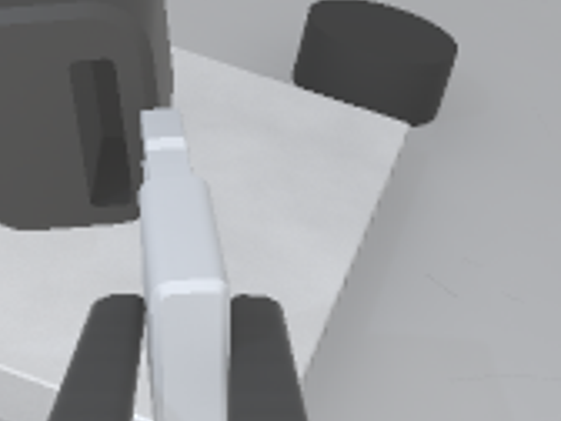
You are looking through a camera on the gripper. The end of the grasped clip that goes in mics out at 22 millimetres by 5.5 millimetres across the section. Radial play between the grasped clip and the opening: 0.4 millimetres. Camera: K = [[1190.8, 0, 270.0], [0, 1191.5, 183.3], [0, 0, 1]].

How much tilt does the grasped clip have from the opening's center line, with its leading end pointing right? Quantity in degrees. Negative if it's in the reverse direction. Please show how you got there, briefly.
Leading end at (162, 171)
30 mm back along its center line: (180, 299)
If it were straight, that would be at (153, 291)
The difference has a component of 28.2 px right
At about 8.39 px/mm, that's 28.2 / 8.39 = 3.4 mm
Its rear end leans asin(3.4 / 30) = 7° that way, so its leading end points left
Answer: -7

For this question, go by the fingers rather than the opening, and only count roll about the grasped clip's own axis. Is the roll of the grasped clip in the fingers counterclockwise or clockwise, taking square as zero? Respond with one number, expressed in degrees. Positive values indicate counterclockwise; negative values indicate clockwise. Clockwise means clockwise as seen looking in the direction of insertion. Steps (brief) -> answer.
Across its leading end, its midline runs from (142, 172) to (181, 170)
Square in the fingers, that would run from (142, 172) to (181, 170)
So it's rolled about 0°
Answer: 0

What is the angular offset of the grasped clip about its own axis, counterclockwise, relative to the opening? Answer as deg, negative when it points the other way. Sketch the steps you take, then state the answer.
Across its leading end, its midline runs from (142, 172) to (181, 170)
Matched to the opening, that would run from (142, 173) to (181, 168)
So it's rolled about 5° clockwise
Answer: -5

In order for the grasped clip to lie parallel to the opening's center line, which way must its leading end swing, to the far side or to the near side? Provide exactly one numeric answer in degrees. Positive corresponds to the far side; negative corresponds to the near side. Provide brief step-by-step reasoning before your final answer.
If it were straight, the grasped clip would be seen about 29° from end-on
It's seen about 31° from end-on
Its rear end leans 31 - 29 = 2° to the far side, so its leading end points to the near side
Answer: 2

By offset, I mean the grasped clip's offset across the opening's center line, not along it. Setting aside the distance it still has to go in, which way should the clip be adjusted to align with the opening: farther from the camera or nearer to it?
Nearer

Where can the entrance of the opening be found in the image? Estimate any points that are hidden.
(102, 135)

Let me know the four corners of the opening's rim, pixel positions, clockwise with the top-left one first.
(67, 61), (114, 58), (134, 204), (90, 207)

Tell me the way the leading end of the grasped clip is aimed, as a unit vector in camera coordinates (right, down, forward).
[-0.15, -0.52, 0.84]

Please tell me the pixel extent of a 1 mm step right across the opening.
7.2

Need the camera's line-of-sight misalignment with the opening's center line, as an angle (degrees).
27°

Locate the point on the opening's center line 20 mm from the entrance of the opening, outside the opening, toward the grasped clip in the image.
(89, 207)

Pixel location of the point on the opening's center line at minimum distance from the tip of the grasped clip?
(101, 140)

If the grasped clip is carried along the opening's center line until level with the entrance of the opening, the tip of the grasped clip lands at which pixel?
(162, 166)
